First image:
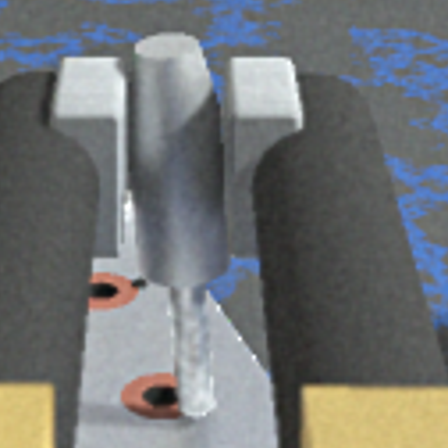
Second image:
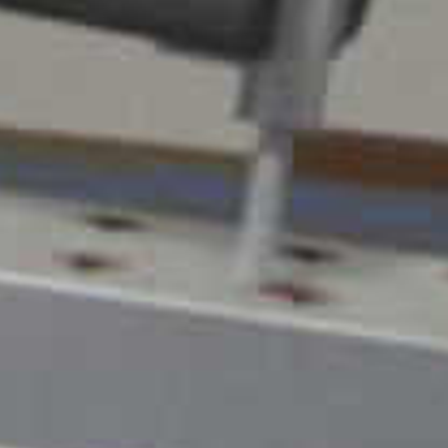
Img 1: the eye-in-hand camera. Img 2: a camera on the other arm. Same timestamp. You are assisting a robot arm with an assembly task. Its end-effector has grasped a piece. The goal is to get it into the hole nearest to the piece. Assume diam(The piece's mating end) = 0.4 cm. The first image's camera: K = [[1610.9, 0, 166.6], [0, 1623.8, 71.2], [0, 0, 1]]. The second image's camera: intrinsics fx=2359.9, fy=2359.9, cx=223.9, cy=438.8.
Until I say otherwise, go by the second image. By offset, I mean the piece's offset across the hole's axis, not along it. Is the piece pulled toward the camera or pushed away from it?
pulled
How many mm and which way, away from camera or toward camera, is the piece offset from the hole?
2.0 mm toward the camera.
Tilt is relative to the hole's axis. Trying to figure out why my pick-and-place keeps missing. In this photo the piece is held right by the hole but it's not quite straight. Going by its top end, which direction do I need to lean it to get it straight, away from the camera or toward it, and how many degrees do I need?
Toward the camera, 5°
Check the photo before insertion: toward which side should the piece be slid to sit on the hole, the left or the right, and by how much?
The right, 5.6 mm
